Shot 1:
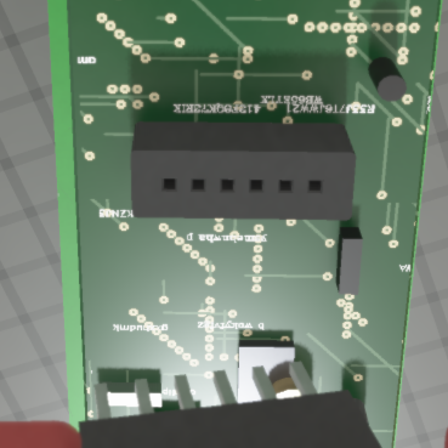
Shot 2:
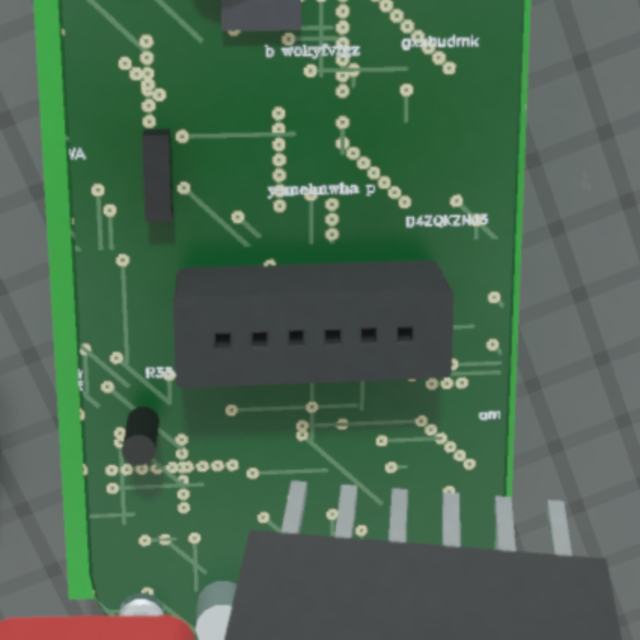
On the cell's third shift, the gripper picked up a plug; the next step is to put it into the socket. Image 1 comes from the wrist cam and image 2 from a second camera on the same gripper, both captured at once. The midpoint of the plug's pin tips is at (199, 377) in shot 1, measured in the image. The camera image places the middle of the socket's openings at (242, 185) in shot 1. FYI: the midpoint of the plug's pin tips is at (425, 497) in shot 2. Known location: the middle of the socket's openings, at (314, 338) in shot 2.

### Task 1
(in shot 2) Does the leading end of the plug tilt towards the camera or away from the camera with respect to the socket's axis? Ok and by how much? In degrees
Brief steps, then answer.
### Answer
If it were straight, the plug would be seen about 34° from end-on
It's seen about 40° from end-on
Its rear end leans 40 - 34 = 6° away from the camera, so its leading end points towards the camera
=> towards, 6°
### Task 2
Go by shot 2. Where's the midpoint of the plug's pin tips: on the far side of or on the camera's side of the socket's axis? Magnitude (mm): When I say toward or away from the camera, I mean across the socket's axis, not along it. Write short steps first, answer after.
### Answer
Shot 2: leading end at (425, 497), socket at (314, 338)
Shot 1: leading end at (199, 377), socket at (242, 185)
Let g be the gap along the axis, d the offset away from shot 2's camera, and s the offset to the right in shot 2
s ≈ 5.6 mm
In shot 2 it looks 11.8 mm out along the axis: 0.42 g + 0.9 d - 0.06 s = 11.8
In shot 1 it looks 16.2 mm out along the axis: 0.51 g - 0.85 d + 0.09 s = 16.2
Solving: g = 30.0 mm, d = -0.5 mm
=> camera's side, 0.5 mm
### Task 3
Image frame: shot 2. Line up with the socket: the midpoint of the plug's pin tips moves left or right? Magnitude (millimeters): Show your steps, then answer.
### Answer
Leading end at (425, 497), socket at (314, 338)
Gap along the axis ≈ 29.8 mm
Pushed straight in, it lands at (369, 319)
Its miss has a component of 58.3 px right
Scale that way ≈ 10.46 px/mm
Offset = 58.3 / 10.46 = 5.6 mm
=> left, 5.6 mm
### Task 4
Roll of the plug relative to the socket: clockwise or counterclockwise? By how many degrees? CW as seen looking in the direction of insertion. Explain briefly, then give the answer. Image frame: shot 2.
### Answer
Across its leading end, its midline runs from (291, 487) to (563, 507)
Matched to the socket, that would run from (291, 487) to (563, 507)
So it's rolled about 0°
=> 0°
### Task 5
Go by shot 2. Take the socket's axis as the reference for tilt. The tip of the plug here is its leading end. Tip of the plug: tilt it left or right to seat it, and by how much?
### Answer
Left by 12°
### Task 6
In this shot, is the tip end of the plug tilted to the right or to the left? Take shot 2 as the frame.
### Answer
It's tilted to the right.
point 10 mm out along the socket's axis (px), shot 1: (247, 233)
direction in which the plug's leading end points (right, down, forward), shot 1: [-0.16, -0.19, 0.97]
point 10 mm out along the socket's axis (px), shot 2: (323, 387)
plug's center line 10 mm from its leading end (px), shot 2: (422, 611)
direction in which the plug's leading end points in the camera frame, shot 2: [0.12, -0.34, 0.93]
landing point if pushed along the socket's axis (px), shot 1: (197, 198)
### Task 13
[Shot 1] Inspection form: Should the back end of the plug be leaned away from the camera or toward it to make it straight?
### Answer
The back end should be leaned 7° away from the camera.
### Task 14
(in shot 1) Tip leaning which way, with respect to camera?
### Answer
Away from the camera.
